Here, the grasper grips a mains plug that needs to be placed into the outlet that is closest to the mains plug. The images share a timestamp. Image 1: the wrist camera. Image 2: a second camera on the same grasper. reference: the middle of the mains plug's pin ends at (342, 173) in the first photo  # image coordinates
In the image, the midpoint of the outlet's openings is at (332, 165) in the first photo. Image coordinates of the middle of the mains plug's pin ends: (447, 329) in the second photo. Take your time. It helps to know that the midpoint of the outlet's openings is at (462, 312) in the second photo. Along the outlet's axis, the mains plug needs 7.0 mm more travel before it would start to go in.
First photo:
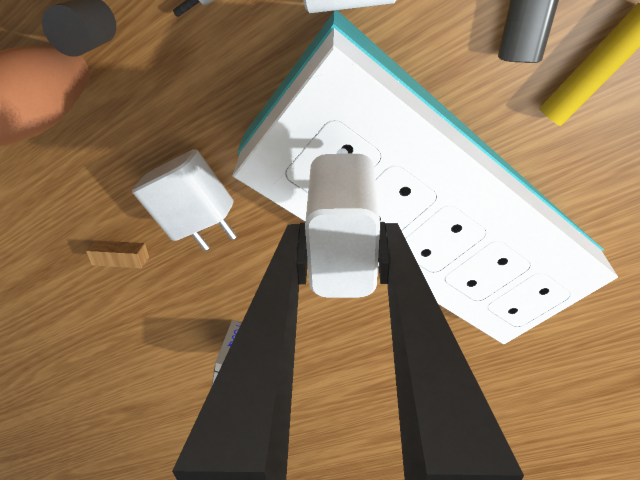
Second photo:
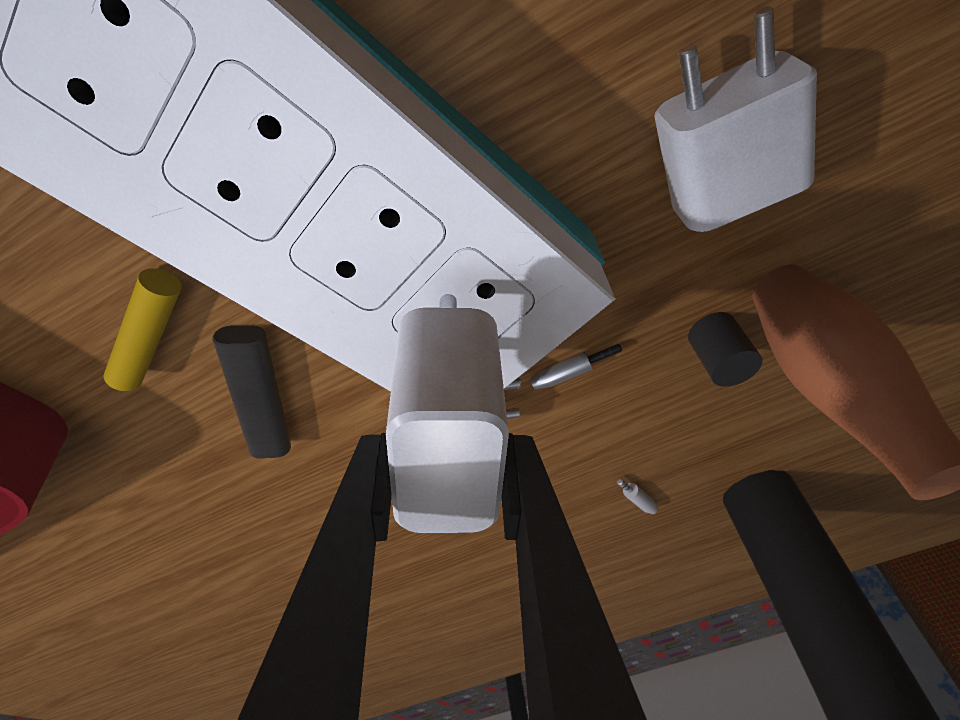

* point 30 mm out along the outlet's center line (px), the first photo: (331, 209)
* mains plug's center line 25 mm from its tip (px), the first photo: (342, 211)
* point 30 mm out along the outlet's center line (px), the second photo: (464, 385)
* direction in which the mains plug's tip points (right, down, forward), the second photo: [-0.04, -0.64, 0.76]
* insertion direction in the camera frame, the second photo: [-0.04, -0.64, 0.76]
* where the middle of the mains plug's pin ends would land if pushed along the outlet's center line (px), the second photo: (448, 314)
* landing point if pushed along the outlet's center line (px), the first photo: (342, 164)

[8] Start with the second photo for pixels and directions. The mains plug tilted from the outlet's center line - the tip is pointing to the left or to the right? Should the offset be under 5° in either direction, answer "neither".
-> neither

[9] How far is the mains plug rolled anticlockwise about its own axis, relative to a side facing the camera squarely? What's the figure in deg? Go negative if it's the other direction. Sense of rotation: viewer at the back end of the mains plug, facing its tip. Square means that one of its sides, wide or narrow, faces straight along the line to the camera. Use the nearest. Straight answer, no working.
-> -0.2

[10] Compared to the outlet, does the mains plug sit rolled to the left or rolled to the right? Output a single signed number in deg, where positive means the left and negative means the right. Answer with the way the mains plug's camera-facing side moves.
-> 39.8

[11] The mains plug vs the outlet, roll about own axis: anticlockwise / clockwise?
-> anticlockwise

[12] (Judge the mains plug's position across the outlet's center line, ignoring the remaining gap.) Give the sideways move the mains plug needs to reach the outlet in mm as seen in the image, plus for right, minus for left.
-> +4.1 mm

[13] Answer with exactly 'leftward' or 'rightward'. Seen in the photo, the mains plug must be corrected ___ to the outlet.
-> rightward

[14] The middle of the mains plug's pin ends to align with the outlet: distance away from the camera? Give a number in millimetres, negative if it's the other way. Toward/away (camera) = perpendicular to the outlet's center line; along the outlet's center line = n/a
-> -0.5

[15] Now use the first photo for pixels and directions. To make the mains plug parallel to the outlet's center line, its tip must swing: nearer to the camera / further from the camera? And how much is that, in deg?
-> 0.0°

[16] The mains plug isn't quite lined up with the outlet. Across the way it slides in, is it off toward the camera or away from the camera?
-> toward

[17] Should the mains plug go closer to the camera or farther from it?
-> Farther
